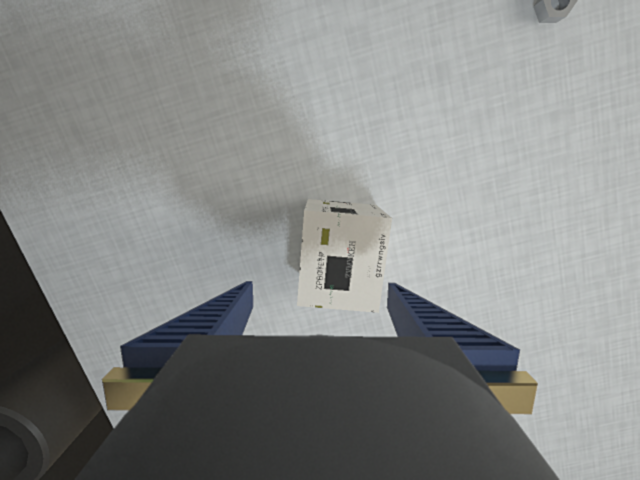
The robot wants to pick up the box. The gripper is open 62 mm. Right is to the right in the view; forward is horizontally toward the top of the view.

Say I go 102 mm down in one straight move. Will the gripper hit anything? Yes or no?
Yes
